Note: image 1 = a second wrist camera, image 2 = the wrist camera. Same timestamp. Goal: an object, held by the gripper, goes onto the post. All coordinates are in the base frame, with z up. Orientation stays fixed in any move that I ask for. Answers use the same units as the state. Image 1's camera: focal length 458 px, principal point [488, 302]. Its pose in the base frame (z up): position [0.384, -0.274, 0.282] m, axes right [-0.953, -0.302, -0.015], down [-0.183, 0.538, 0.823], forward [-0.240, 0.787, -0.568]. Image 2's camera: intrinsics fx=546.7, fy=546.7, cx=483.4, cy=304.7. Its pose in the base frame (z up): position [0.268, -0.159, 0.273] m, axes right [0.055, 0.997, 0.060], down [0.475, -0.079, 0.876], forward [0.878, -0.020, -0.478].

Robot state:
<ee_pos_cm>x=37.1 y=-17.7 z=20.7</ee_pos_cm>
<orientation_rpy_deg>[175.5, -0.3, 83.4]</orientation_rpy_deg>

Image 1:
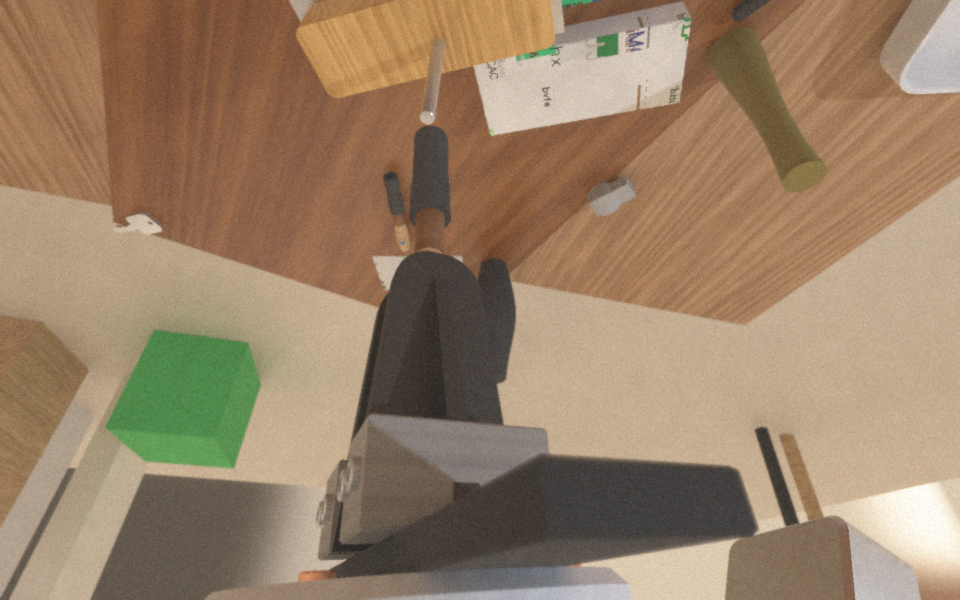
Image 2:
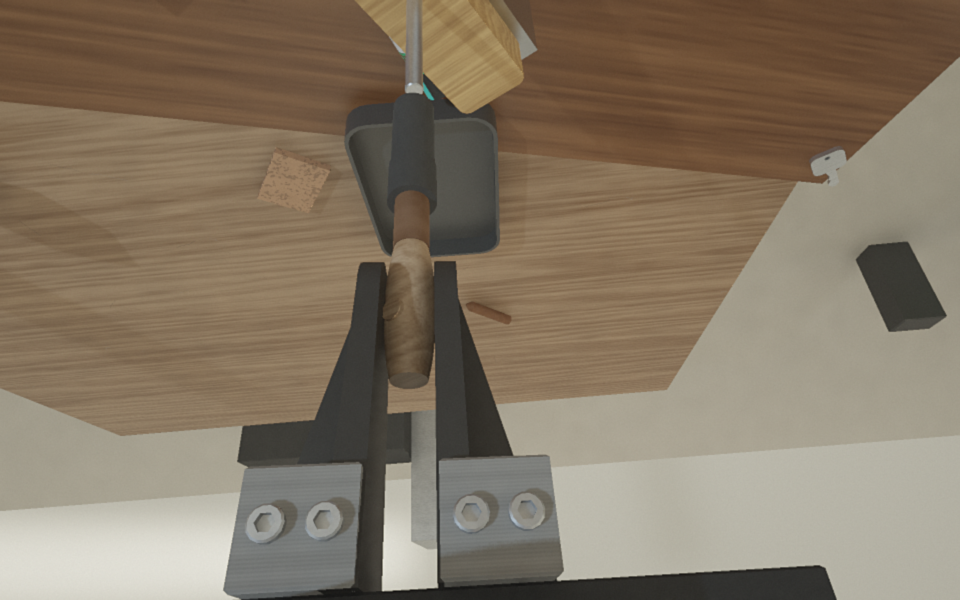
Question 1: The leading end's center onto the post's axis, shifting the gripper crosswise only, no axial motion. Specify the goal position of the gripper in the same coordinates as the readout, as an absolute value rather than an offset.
x=37.3 y=-17.7 z=20.7
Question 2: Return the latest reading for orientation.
[175.5, -0.3, 83.4]
